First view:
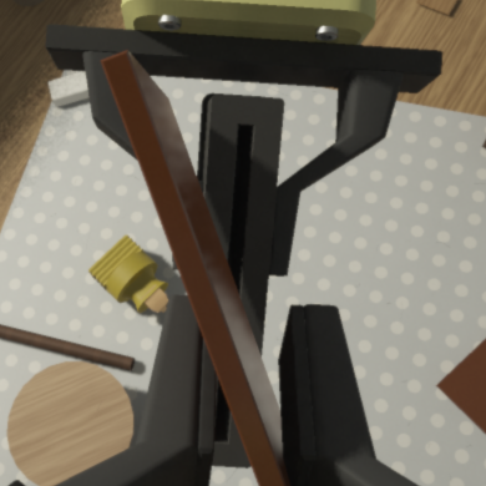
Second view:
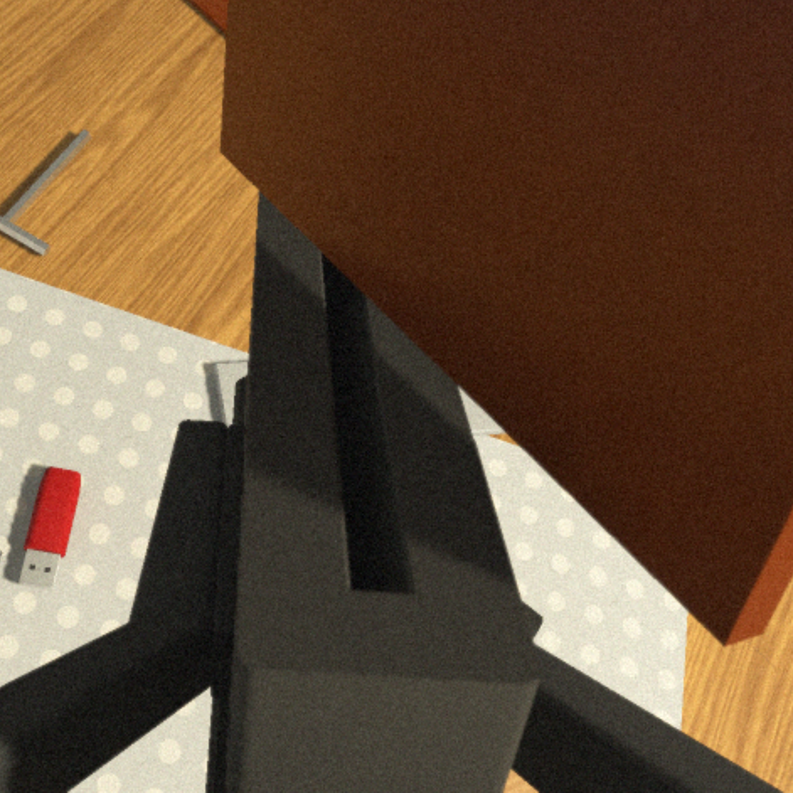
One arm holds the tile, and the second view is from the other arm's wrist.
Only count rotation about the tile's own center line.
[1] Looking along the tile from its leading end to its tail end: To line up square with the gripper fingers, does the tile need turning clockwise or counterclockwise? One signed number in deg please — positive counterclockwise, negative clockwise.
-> 23.6
